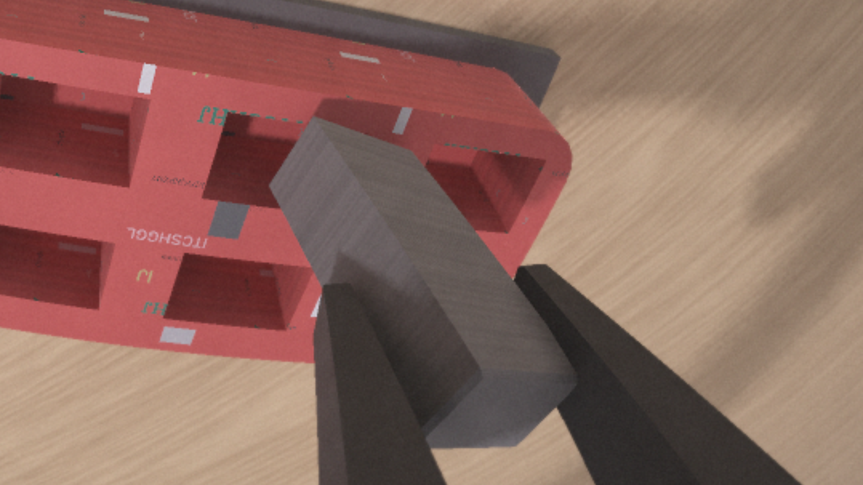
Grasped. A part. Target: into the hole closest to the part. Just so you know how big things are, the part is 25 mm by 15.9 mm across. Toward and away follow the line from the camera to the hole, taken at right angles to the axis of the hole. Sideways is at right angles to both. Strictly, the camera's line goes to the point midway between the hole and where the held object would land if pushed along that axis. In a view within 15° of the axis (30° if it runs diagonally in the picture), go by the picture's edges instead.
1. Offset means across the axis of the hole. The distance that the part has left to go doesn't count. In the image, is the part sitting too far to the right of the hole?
Yes

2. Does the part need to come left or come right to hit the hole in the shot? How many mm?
Left, 10.0 mm

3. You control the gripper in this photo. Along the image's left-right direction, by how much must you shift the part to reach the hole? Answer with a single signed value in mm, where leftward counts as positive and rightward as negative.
+10.0 mm

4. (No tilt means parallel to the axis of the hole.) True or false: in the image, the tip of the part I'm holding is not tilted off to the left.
False

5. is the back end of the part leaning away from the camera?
yes

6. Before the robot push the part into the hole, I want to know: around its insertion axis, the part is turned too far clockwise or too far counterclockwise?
Too far clockwise

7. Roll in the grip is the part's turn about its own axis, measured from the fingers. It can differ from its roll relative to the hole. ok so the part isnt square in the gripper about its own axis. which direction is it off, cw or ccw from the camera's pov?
cw

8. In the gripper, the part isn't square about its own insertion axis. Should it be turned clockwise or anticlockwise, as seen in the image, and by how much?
anticlockwise, 25.0°
